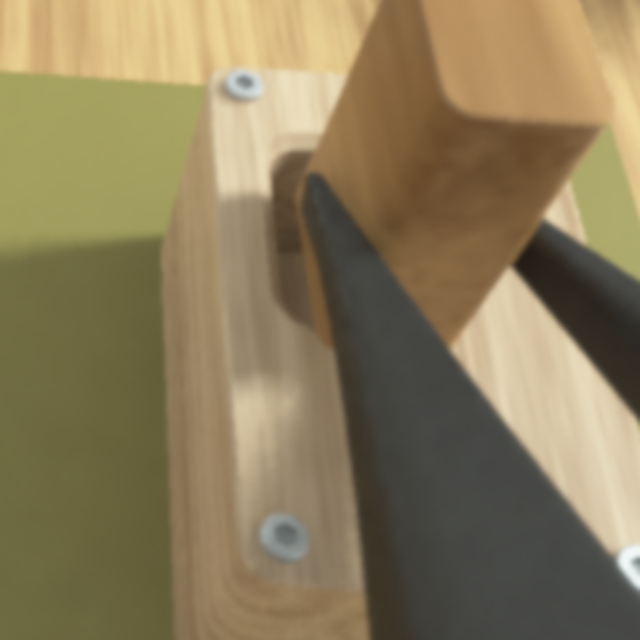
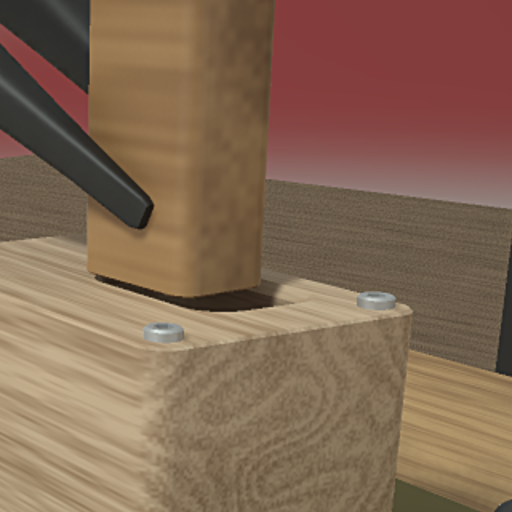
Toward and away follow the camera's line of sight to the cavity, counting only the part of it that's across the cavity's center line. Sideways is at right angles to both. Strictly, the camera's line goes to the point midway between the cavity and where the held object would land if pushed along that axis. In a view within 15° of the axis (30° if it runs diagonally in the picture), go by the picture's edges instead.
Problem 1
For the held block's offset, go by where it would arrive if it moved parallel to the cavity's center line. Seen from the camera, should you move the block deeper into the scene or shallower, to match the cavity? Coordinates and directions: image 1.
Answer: Deeper

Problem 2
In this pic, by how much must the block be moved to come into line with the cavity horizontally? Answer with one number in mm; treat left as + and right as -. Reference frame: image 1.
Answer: +4.2 mm

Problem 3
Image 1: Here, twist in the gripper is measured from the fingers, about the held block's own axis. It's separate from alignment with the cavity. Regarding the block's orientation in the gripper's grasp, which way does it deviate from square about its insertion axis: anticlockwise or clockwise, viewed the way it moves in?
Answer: Clockwise
